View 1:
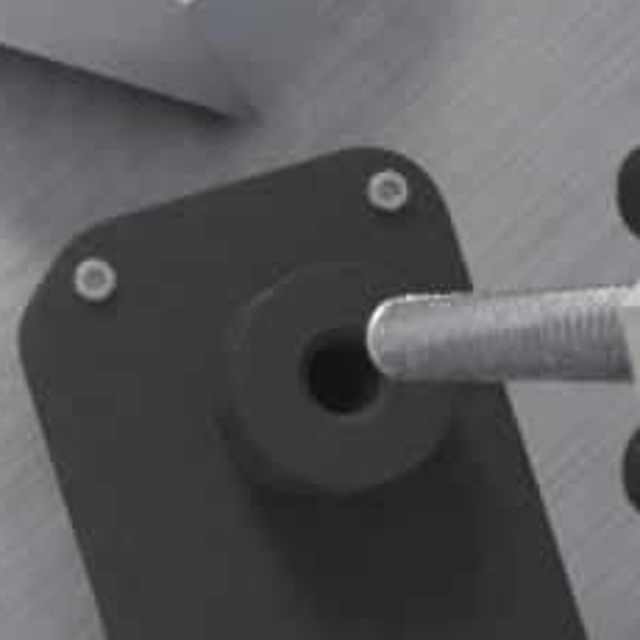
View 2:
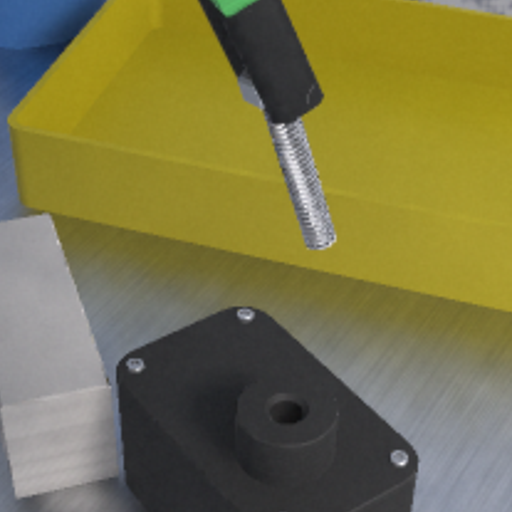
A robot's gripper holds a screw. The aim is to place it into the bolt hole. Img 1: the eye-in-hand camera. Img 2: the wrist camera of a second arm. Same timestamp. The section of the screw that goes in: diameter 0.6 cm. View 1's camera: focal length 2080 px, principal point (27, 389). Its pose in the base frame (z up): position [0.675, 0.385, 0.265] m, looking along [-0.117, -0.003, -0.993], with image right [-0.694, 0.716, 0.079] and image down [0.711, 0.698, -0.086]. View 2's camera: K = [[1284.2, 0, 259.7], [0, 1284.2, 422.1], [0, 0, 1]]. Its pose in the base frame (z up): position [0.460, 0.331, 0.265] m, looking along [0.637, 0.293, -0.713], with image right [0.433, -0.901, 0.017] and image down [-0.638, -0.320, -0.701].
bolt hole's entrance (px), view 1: (346, 376)
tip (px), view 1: (401, 338)
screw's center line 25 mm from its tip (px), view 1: (617, 332)
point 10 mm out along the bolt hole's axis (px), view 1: (373, 365)
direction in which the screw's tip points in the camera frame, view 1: [-0.35, -0.01, 0.94]
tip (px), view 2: (320, 240)
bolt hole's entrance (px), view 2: (286, 408)
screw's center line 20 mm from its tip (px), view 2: (293, 151)
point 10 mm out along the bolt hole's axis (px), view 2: (288, 372)
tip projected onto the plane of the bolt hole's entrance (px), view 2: (310, 399)
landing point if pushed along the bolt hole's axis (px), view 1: (285, 388)

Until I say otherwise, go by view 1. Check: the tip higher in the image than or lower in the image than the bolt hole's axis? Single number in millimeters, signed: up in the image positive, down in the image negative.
-1.1

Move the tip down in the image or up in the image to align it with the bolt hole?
up

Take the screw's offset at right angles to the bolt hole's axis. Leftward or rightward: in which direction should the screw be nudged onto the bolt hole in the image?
Rightward

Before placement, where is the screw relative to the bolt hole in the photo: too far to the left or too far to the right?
It's too far to the left.

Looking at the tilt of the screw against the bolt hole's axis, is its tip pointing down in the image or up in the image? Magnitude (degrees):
up, 5.2°

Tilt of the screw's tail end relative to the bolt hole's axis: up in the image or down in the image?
down

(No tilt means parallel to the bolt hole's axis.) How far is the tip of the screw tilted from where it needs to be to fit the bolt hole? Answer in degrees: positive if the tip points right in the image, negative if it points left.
-15.7°

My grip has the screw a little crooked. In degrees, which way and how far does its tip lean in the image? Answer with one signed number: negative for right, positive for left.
15.7°
